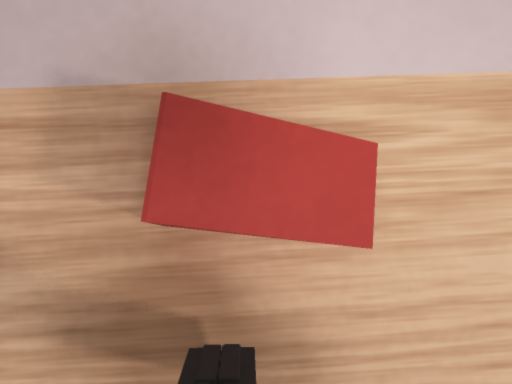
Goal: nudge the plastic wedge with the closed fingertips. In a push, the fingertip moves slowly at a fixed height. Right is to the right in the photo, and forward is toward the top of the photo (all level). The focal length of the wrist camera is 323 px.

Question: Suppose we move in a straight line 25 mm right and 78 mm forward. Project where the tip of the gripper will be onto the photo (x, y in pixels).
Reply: [280, 184]

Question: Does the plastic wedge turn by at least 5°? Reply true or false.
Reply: true
